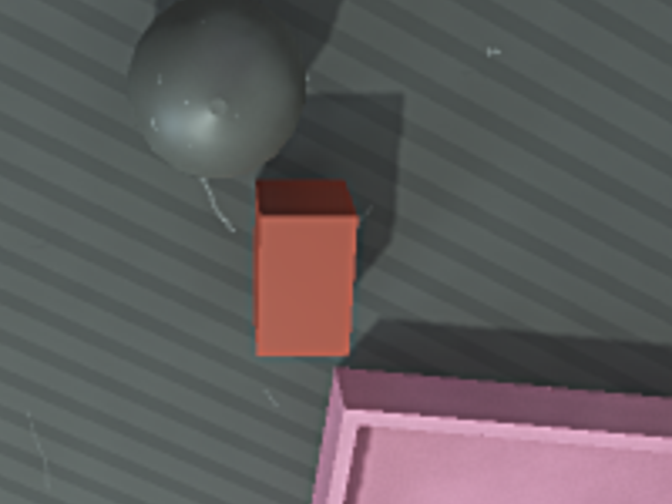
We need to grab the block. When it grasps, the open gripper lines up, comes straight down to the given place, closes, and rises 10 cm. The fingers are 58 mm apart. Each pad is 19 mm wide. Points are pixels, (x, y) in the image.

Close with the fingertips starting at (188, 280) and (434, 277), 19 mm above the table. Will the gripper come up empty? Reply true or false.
false
